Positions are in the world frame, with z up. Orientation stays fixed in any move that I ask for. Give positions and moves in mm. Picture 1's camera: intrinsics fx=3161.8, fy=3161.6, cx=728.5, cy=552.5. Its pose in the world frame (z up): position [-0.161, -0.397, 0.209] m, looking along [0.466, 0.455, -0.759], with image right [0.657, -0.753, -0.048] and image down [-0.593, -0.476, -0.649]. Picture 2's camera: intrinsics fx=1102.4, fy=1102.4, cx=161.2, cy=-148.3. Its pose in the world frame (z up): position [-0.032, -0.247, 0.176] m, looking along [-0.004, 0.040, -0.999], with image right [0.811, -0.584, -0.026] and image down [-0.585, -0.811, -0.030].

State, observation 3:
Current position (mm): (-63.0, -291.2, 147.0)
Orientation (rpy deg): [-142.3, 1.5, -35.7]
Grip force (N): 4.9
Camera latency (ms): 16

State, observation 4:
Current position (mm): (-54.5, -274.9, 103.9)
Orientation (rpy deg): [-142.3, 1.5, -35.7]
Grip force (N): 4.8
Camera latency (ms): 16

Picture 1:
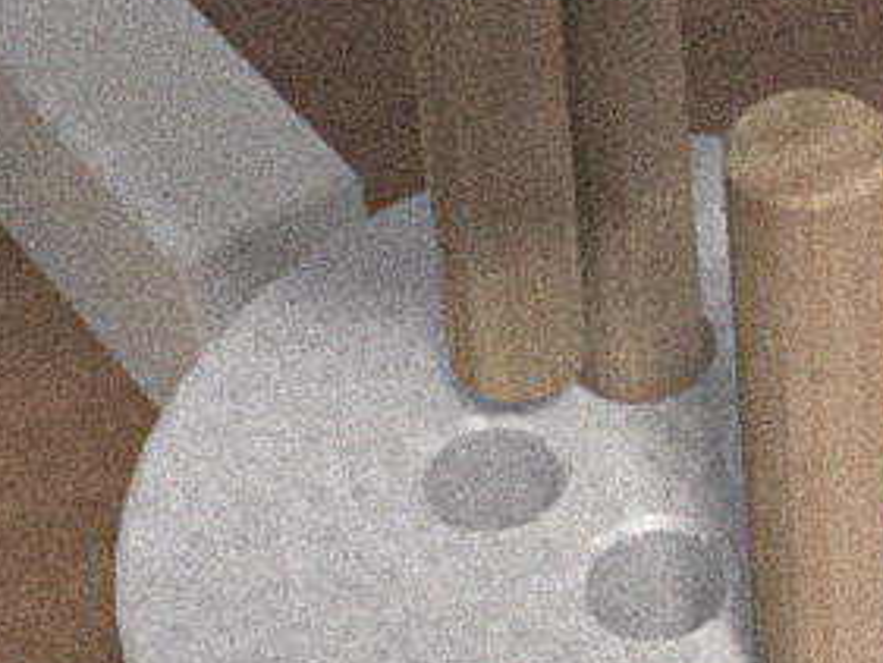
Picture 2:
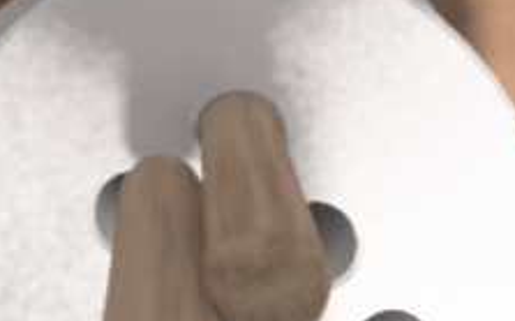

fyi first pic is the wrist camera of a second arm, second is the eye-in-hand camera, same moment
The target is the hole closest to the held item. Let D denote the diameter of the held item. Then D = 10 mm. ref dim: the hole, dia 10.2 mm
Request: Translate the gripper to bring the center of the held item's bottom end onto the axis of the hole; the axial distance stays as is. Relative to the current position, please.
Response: (-5.3, -1.3, 0.0)
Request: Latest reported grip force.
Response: 4.8 N
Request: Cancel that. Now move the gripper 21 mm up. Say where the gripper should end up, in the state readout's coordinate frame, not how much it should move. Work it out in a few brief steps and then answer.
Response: Now at (-54.5, -274.9, 103.9)
Move by (0.0, 0.0, 21.0)
x: -54.5 + 0.0 = -54.5
y: -274.9 + 0.0 = -274.9
z: 103.9 + 21.0 = 124.9
Answer: (-54.5, -274.9, 124.9)
